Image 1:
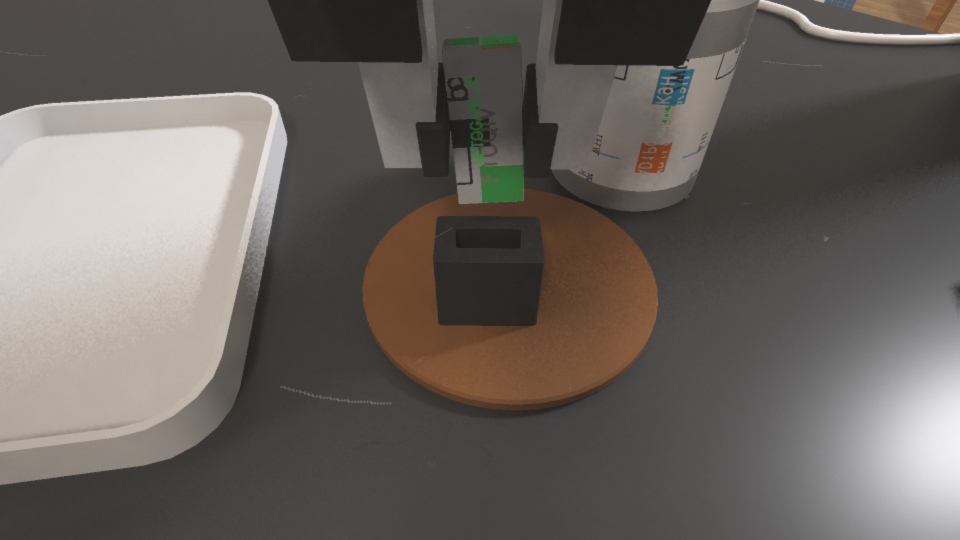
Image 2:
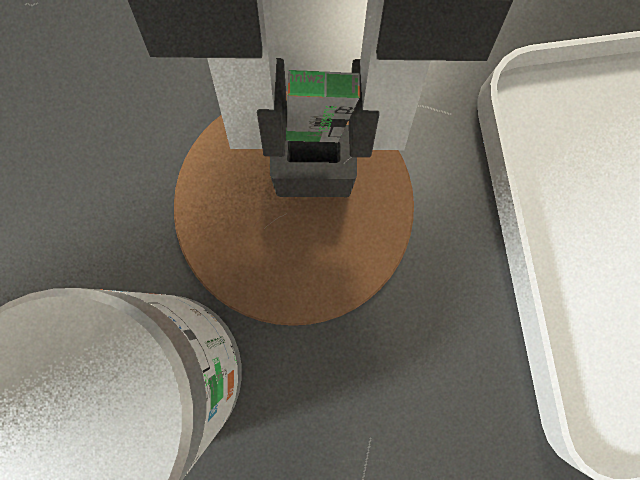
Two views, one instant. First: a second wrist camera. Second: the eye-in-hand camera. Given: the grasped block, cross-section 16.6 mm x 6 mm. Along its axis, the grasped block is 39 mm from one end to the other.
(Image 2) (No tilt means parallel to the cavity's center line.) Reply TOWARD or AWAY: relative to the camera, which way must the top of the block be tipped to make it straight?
AWAY

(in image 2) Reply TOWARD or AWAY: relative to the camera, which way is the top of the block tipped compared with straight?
TOWARD

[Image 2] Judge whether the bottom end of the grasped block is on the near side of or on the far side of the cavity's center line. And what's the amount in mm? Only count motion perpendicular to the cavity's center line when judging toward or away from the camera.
1 mm to the far side
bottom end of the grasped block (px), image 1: [491, 197]
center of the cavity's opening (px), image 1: [488, 238]
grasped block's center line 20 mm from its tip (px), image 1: [486, 125]
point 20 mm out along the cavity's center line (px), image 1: [489, 179]
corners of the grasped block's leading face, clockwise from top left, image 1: [461, 193], [521, 190], [522, 201], [460, 204]
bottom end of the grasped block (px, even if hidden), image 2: [312, 132]
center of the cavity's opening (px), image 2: [313, 151]
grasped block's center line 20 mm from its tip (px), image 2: [317, 111]
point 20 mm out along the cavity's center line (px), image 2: [313, 129]
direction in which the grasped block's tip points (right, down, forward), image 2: [-0.09, 0.06, 0.99]
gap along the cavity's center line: 15 mm
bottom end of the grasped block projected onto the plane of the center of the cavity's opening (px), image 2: [312, 148]
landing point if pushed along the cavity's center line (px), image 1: [490, 240]
